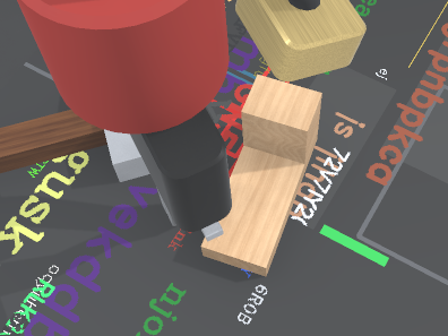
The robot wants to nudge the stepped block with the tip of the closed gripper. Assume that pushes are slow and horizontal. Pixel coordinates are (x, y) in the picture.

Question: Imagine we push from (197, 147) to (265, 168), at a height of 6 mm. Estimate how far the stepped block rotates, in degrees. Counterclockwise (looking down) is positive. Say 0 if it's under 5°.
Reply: 0
